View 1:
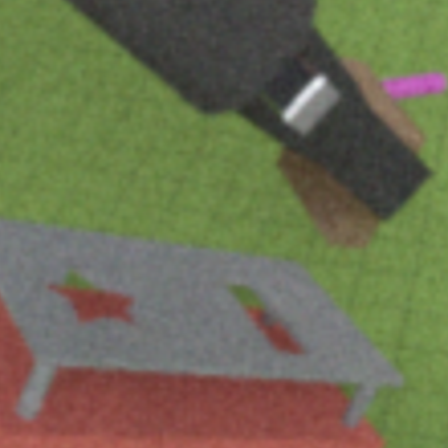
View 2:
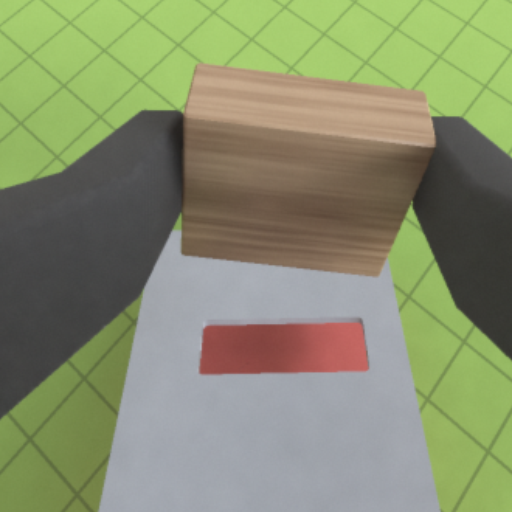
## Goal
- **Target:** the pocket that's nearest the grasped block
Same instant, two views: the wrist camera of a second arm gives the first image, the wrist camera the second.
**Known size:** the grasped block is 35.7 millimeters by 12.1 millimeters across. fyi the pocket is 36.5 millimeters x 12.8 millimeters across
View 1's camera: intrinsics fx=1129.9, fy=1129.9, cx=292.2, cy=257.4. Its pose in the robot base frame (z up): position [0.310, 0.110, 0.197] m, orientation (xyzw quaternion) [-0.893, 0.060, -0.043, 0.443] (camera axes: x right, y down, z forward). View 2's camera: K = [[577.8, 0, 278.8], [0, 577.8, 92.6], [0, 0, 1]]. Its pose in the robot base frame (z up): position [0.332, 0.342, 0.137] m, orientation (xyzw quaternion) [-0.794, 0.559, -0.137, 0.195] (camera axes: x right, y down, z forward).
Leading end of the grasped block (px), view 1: (319, 205)
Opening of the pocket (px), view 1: (264, 314)
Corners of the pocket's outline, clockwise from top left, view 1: (216, 275), (252, 279), (316, 355), (278, 352)
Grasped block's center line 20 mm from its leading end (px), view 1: (351, 142)
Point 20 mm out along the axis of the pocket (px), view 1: (295, 252)
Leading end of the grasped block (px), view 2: (282, 238)
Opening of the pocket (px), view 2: (283, 344)
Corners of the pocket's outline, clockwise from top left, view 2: (203, 319), (362, 316), (370, 371), (197, 374)
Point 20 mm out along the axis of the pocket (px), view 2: (282, 288)
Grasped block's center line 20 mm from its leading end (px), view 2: (297, 167)
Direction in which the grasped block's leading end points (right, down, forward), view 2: [-0.12, 0.74, 0.66]
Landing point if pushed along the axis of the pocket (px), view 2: (283, 344)
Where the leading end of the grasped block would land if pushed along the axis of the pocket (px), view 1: (264, 314)
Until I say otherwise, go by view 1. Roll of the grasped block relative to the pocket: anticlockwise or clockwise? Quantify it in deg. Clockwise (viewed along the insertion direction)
3° clockwise
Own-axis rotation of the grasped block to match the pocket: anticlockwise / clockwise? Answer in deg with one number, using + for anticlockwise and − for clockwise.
3
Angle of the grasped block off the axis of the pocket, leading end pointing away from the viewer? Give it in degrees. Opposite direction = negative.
10
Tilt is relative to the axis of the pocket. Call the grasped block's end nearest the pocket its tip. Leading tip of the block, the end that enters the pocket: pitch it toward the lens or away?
Toward the lens
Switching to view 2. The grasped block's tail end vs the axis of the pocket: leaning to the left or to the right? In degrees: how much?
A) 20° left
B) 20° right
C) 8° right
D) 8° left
C
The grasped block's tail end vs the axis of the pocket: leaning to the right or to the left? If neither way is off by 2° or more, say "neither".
Right
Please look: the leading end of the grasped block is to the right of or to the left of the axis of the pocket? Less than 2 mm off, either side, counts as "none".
none
